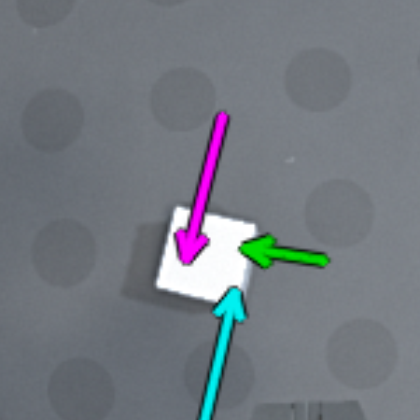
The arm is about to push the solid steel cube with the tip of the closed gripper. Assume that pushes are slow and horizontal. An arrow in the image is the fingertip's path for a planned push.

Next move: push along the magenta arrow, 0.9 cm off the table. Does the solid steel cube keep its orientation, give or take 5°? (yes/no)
no
